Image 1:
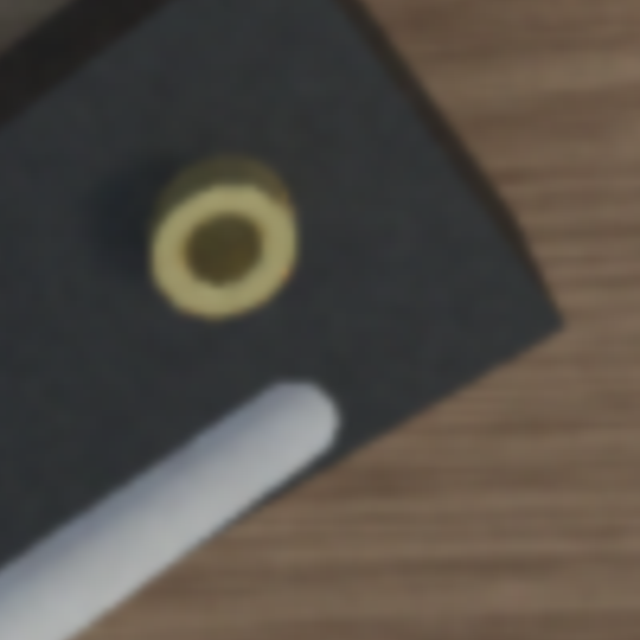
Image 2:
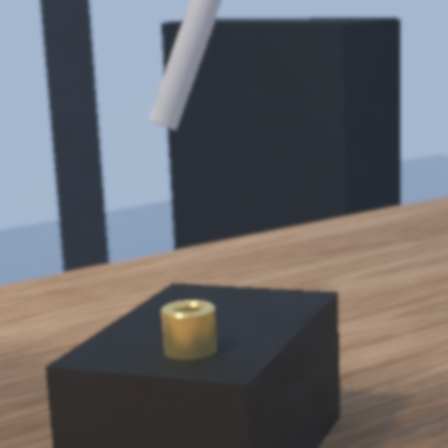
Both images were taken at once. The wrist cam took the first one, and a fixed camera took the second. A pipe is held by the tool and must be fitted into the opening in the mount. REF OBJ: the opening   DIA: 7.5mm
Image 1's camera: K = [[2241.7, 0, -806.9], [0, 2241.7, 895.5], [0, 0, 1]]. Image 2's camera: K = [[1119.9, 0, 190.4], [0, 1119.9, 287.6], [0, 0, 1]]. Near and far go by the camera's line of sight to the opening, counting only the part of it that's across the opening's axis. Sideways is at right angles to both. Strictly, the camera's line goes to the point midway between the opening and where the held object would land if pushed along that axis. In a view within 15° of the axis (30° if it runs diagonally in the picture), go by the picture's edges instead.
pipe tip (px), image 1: [293, 421]
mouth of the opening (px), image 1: [223, 253]
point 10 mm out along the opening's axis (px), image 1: [226, 285]
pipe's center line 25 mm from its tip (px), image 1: [169, 509]
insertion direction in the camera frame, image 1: [0.32, -0.54, 0.78]
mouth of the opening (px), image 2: [187, 307]
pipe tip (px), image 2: [162, 125]
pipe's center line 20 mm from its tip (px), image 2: [190, 44]
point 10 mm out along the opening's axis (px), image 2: [185, 269]
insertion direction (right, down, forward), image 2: [0.05, 0.96, 0.27]
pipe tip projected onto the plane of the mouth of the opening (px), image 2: [173, 310]
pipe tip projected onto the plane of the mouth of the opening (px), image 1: [266, 254]
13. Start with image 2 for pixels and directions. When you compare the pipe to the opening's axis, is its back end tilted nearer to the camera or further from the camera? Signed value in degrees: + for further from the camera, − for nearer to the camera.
9
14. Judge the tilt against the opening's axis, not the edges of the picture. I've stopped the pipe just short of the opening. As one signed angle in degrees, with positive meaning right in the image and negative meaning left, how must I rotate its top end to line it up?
-23°
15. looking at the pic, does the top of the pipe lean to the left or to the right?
right
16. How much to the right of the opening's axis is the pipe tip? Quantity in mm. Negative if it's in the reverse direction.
-4
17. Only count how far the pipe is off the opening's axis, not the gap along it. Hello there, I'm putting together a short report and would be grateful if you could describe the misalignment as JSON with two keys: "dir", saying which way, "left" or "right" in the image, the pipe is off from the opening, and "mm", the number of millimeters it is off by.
{"dir": "left", "mm": 4}
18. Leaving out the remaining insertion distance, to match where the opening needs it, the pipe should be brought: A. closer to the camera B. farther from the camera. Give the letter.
B
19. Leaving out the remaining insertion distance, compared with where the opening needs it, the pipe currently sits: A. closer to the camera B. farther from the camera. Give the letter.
A
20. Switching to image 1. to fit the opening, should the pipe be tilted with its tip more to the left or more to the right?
left
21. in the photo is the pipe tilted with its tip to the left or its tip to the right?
right
